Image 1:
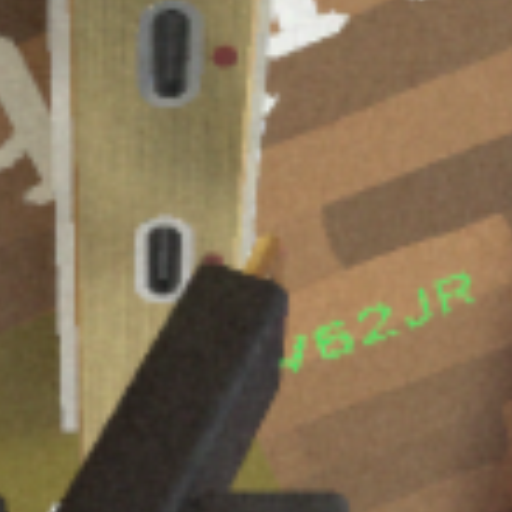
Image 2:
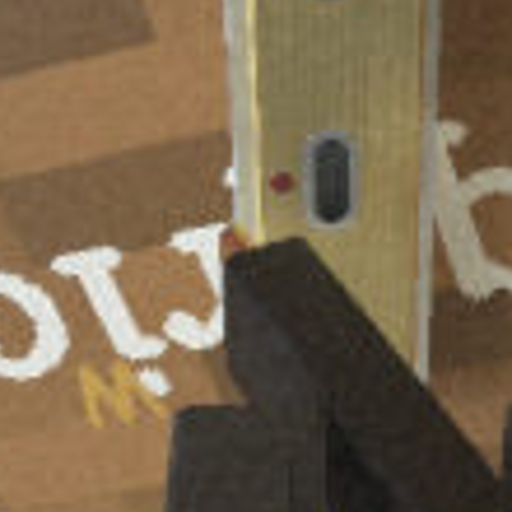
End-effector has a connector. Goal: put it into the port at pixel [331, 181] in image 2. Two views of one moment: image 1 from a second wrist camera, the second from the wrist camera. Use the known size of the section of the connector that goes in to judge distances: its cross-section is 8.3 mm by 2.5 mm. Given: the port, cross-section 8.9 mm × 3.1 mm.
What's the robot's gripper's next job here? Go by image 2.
Tilt the connector's back end 24 degrees left, pivoting on its tip. Shift the connector 8.6 mm right and 4.9 mm towards the camera. Then push it straight in.

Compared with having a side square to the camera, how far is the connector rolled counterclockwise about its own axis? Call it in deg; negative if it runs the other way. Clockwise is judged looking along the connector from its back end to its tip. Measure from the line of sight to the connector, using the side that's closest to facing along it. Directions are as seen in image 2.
-27
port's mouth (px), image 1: (163, 260)
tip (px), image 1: (270, 269)
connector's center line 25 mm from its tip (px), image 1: (153, 488)
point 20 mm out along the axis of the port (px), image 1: (169, 438)
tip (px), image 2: (232, 261)
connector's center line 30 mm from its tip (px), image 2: (388, 473)
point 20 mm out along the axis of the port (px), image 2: (335, 318)
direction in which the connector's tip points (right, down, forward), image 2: [-0.44, -0.53, 0.73]
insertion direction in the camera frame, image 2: [-0.03, -0.59, 0.81]
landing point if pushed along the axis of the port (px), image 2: (234, 225)
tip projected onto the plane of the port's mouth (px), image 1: (265, 223)

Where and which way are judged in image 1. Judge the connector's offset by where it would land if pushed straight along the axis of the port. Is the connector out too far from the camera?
No

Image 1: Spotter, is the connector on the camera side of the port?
Yes

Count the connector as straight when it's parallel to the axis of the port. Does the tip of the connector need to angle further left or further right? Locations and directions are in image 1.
Further left

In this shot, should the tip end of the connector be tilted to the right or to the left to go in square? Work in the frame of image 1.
It should be tilted to the left.
